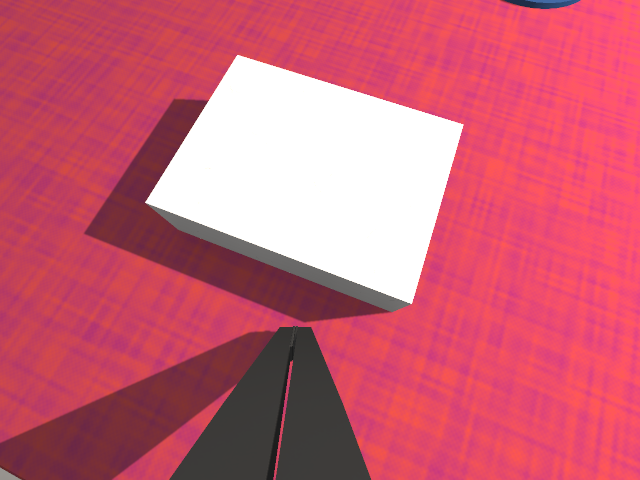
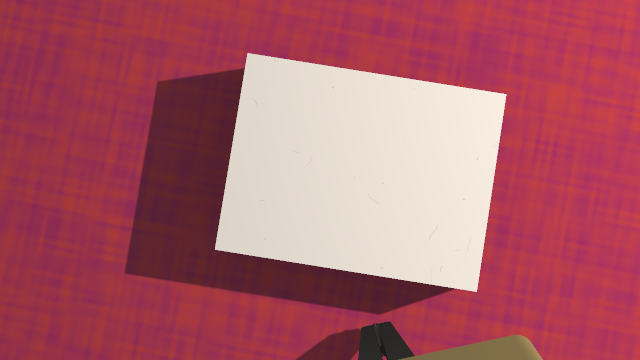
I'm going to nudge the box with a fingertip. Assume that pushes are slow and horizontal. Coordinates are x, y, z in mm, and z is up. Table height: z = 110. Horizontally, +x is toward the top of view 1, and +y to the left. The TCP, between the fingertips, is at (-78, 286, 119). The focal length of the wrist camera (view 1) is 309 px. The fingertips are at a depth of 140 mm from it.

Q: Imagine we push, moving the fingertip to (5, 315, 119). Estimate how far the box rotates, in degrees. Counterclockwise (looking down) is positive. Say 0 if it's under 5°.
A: -32
